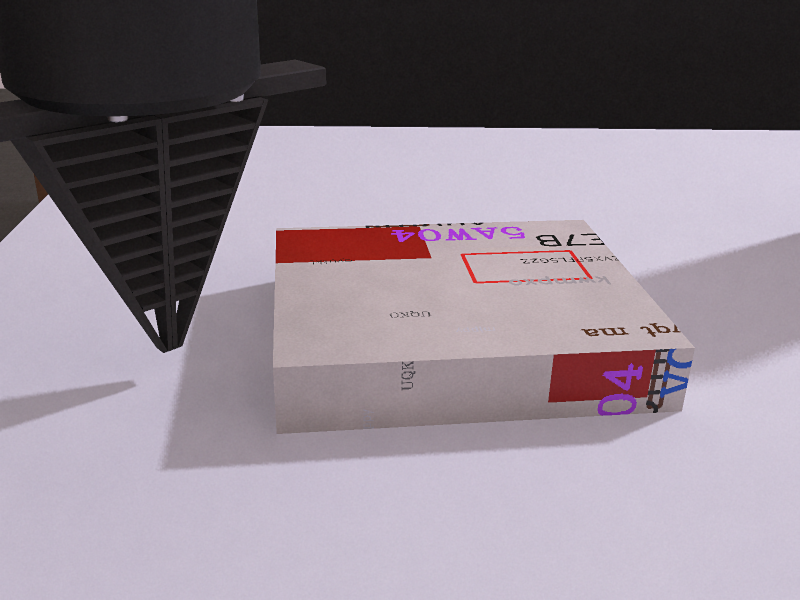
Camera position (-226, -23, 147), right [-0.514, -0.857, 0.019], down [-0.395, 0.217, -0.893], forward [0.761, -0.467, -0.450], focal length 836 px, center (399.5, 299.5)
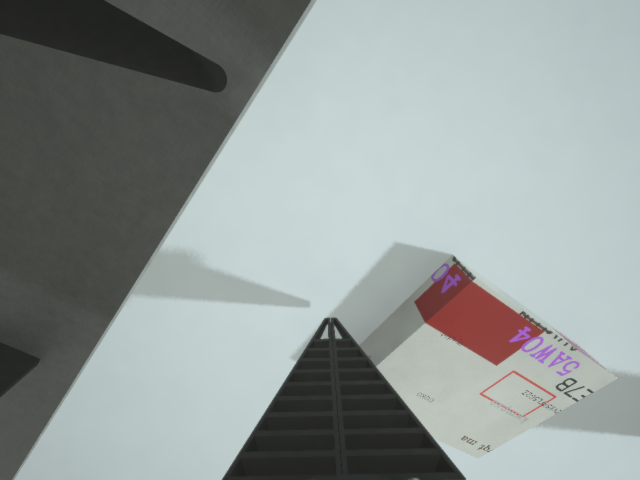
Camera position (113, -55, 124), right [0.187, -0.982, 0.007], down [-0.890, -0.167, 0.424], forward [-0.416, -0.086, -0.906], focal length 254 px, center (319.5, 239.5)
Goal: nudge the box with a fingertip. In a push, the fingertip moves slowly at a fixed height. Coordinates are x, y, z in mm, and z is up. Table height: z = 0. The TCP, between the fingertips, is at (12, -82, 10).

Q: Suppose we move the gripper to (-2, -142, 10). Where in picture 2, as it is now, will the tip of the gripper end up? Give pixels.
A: (421, 351)

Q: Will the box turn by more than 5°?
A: No.

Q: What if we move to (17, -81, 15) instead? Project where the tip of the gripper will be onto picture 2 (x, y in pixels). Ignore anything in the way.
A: (332, 319)

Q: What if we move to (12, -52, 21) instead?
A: (277, 327)

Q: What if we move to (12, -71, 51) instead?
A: (311, 385)
